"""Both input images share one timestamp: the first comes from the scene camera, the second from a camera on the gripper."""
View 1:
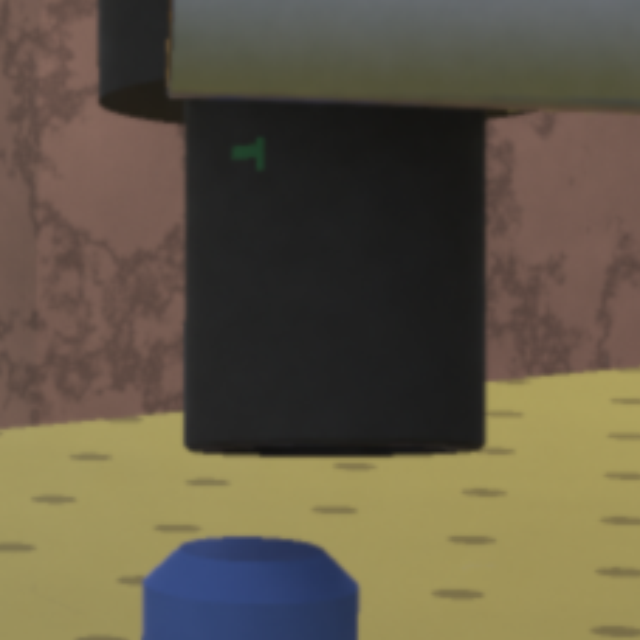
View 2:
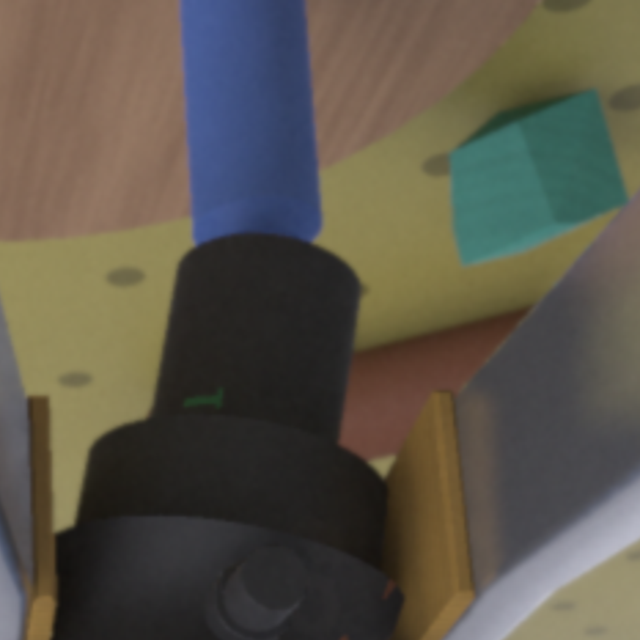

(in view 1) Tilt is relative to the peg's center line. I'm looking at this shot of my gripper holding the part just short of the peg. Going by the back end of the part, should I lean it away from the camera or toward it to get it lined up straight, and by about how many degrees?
Toward the camera, 12°
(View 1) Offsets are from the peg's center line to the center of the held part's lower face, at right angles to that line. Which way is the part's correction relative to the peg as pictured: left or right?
Left
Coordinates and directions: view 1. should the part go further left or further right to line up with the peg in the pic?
further left
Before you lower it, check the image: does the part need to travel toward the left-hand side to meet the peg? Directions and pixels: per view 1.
Yes
